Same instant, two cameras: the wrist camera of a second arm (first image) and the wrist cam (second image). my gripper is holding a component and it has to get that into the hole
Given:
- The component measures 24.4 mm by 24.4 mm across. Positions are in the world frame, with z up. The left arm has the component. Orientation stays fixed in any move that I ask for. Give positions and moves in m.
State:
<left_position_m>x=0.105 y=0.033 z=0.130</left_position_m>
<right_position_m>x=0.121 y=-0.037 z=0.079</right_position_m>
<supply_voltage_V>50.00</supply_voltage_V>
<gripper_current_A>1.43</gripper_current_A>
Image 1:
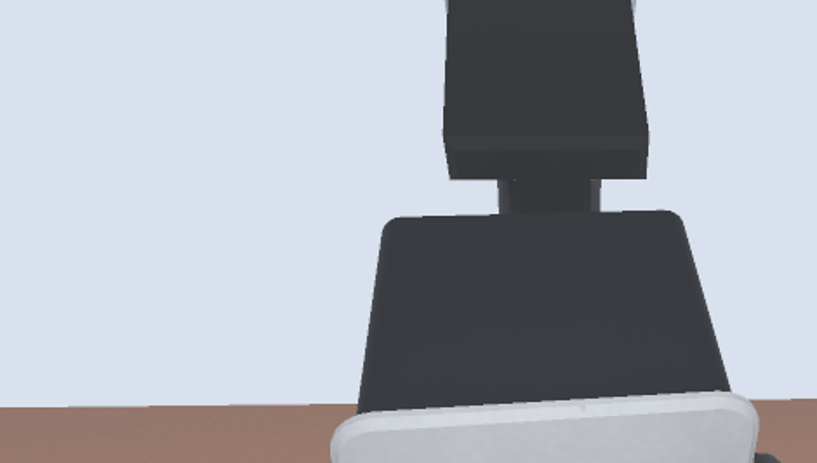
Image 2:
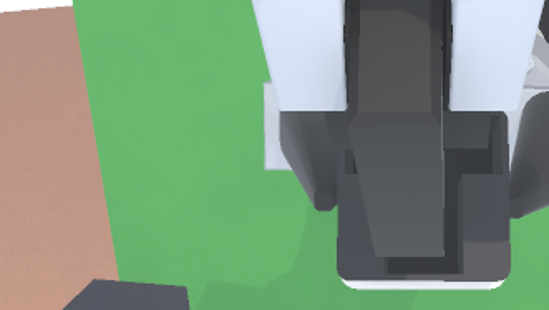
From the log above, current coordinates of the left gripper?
x=0.105 y=0.033 z=0.130

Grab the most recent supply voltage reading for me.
50.00 V
